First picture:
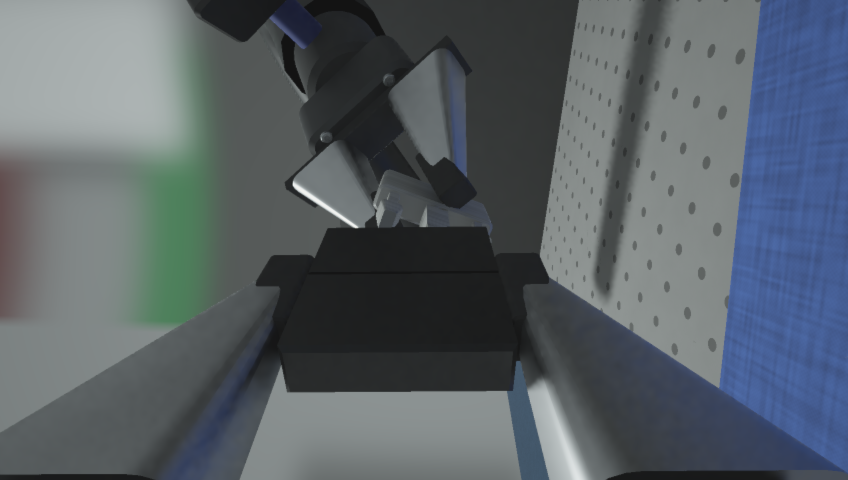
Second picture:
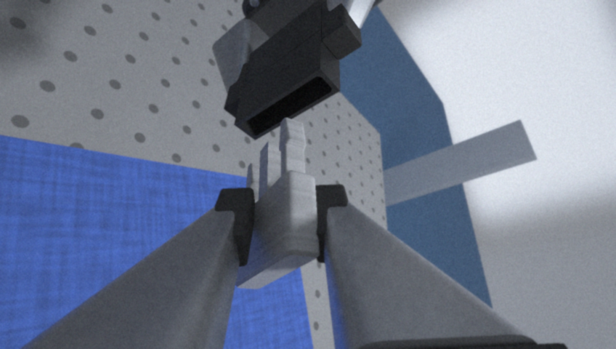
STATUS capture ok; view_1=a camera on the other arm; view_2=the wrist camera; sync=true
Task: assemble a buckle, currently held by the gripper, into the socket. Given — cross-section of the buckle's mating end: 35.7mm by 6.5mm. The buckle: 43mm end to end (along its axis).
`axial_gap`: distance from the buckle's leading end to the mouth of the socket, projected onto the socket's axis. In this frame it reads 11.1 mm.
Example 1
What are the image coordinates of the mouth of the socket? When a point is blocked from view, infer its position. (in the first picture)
(407, 245)
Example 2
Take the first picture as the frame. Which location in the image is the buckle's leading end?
(434, 238)
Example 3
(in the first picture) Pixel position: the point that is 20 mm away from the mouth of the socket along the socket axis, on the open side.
(409, 213)
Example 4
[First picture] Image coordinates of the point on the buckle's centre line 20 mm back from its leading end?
(433, 216)
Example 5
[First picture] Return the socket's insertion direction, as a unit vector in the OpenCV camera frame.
[0.00, 0.46, -0.89]
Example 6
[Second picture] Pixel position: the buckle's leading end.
(272, 147)
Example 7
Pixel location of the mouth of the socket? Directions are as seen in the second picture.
(283, 109)
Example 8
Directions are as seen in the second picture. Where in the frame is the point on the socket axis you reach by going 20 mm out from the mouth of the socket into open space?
(278, 153)
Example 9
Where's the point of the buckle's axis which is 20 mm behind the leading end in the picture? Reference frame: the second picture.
(272, 199)
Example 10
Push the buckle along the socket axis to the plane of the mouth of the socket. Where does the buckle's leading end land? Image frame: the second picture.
(275, 124)
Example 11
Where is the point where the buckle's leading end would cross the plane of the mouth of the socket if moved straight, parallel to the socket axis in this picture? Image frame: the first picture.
(435, 258)
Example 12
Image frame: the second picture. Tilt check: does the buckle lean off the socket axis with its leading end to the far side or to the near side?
Near side
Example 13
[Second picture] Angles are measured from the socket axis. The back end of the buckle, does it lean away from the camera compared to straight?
Yes
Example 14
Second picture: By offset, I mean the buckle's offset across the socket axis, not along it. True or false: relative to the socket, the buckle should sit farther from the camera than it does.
False
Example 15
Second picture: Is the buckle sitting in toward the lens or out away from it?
out
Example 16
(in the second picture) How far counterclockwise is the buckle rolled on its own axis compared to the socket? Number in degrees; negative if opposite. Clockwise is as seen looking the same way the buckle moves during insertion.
21
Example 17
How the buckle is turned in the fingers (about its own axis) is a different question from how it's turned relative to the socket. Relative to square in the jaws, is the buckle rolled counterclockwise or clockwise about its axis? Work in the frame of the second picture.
Clockwise
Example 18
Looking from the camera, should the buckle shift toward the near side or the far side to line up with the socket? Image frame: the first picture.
Near side
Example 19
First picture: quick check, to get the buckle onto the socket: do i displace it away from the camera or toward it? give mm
toward the camera, 3.5 mm
